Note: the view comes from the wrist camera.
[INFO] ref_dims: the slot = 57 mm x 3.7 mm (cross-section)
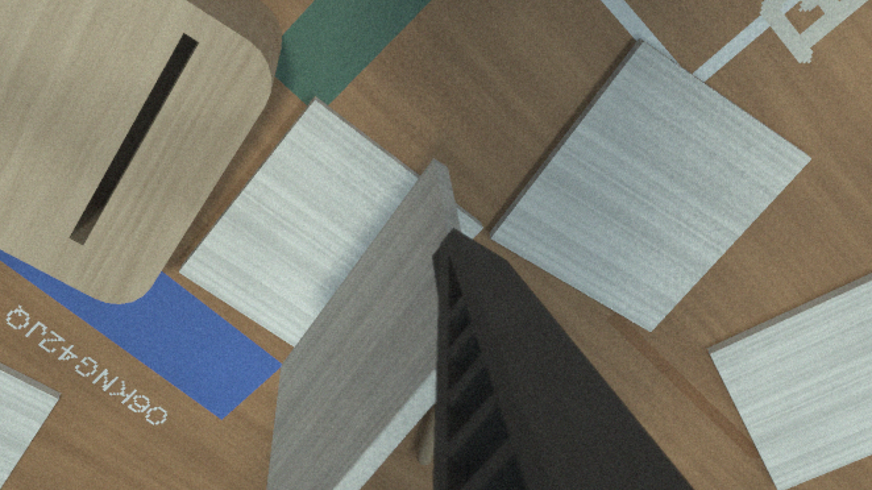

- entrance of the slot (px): [130, 145]
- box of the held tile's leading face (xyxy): [281, 157, 447, 371]
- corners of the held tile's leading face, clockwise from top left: [433, 157], [447, 166], [294, 371], [281, 364]
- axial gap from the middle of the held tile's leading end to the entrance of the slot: 30 mm
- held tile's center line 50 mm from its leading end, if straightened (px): [360, 422]
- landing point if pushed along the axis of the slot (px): [358, 209]
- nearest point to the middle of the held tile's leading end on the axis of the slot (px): [99, 202]
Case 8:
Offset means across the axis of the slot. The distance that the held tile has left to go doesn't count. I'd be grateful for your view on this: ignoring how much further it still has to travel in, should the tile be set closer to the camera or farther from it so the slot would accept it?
closer
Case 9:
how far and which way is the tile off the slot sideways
53 mm right
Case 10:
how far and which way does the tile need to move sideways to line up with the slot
53 mm left
